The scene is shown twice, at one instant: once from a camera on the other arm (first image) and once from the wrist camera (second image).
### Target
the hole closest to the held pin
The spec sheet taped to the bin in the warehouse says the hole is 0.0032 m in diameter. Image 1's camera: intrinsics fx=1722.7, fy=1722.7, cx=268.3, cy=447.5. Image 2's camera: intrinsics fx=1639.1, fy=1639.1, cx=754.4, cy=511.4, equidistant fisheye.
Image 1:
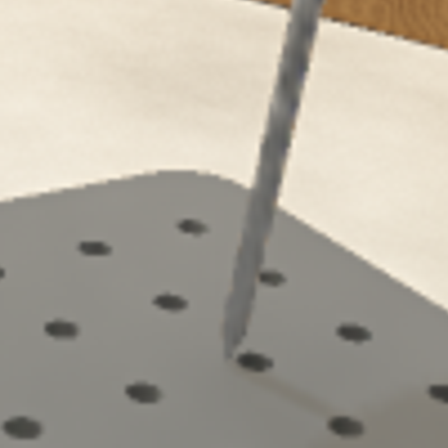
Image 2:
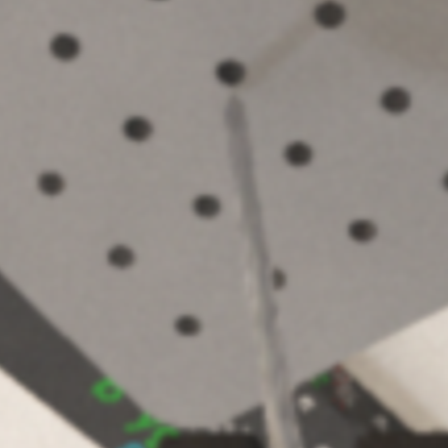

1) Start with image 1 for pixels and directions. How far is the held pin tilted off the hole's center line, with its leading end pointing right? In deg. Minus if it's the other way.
-3
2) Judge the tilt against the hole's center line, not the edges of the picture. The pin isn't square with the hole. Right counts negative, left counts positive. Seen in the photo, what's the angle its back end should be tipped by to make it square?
3°
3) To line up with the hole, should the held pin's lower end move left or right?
Right
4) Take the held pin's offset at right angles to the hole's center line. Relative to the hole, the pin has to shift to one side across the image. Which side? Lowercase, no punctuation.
right
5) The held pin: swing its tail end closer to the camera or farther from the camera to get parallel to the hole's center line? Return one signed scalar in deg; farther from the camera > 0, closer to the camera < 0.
9
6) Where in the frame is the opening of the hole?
(254,361)
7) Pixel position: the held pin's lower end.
(227,358)
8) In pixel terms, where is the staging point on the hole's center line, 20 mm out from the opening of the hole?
(289,147)
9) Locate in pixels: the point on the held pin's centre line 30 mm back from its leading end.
(296,52)
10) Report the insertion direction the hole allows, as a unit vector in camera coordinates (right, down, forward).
[-0.14, 0.84, 0.52]
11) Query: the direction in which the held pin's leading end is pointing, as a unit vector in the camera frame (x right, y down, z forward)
[-0.19, 0.74, 0.65]
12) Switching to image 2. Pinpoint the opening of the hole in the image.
(230,72)
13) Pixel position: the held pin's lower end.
(232,94)
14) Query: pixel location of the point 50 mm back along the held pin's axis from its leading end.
(282,427)
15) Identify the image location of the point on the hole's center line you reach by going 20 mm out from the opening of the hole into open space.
(209,191)
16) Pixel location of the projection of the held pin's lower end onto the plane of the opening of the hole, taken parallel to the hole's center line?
(233,93)
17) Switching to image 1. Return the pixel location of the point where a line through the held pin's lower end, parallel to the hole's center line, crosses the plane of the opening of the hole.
(227,360)
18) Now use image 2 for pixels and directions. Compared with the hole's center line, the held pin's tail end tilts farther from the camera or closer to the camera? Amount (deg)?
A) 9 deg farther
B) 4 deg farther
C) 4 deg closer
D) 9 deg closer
C
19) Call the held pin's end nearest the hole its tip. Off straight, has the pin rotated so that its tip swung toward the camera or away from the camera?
Away from the camera
